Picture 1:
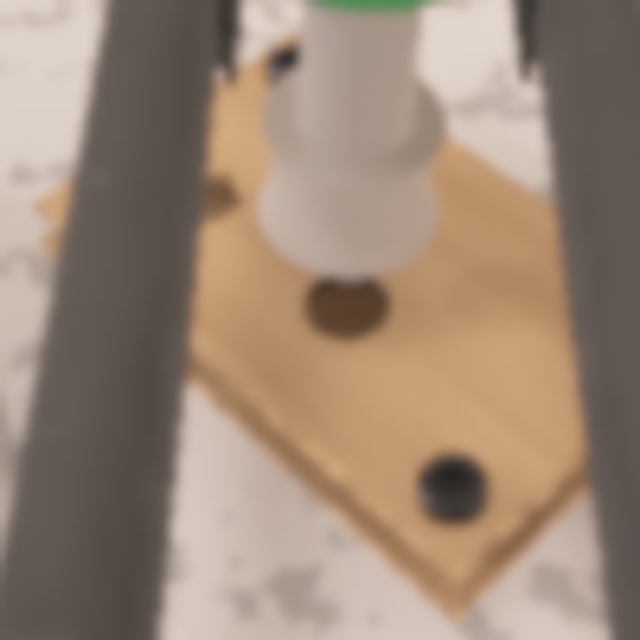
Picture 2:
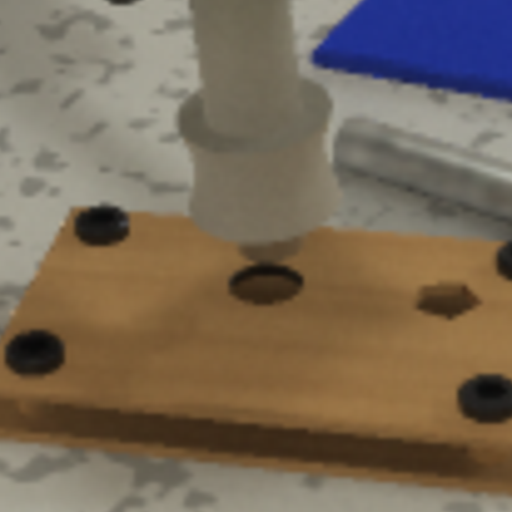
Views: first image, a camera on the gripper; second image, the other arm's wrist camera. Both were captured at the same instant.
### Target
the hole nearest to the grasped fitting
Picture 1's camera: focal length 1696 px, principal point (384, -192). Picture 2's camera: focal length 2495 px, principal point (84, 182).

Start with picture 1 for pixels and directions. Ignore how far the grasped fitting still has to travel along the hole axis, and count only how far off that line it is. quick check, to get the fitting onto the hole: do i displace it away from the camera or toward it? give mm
toward the camera, 1.6 mm

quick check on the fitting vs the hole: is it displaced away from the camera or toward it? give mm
away from the camera, 1.6 mm

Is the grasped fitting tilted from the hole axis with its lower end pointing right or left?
Left

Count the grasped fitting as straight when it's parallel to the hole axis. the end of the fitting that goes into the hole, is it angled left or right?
left
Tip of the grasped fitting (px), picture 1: (345, 249)
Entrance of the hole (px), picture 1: (346, 305)
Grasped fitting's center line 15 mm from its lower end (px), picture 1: (353, 139)
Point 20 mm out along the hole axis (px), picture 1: (342, 161)
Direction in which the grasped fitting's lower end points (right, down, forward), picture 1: [-0.06, 0.83, 0.56]
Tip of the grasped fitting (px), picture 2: (270, 243)
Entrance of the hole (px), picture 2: (265, 283)
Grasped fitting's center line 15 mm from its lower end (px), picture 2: (256, 132)
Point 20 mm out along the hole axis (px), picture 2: (257, 134)
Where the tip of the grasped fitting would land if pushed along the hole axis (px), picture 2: (273, 289)
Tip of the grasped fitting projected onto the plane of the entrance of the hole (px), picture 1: (346, 292)
